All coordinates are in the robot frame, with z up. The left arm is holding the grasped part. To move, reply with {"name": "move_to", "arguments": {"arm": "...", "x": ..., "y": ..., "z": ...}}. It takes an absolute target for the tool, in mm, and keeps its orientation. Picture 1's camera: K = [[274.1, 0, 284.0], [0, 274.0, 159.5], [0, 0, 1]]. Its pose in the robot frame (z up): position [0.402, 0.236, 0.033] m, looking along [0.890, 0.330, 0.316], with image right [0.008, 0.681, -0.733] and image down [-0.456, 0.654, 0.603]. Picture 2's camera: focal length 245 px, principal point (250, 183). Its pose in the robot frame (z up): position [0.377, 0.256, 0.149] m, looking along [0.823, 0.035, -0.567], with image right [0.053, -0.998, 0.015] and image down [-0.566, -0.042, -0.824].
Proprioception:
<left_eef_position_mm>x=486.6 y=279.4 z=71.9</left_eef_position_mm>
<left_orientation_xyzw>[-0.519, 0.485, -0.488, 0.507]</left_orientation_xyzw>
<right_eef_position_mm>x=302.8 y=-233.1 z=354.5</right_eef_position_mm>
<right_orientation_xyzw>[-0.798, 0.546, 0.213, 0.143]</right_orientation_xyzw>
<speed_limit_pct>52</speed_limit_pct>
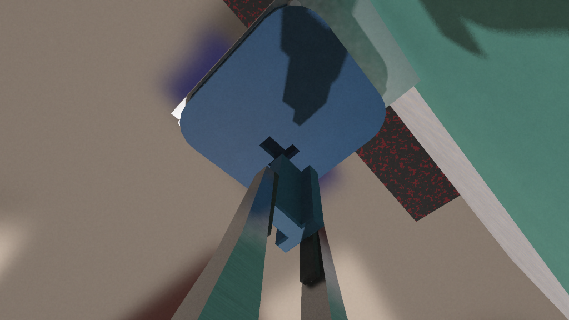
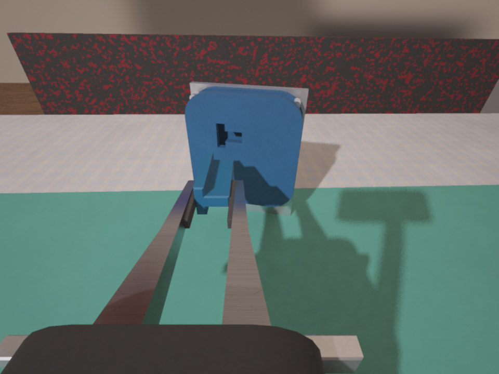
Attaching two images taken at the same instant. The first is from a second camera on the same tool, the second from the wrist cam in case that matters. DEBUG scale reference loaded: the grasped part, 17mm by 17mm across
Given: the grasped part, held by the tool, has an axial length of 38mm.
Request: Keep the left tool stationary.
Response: {"name": "move_to", "arguments": {"arm": "left", "x": 486.6, "y": 279.4, "z": 71.9}}
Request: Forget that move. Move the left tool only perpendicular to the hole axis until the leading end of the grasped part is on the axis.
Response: {"name": "move_to", "arguments": {"arm": "left", "x": 486.7, "y": 279.9, "z": 78.9}}
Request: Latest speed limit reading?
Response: 52%
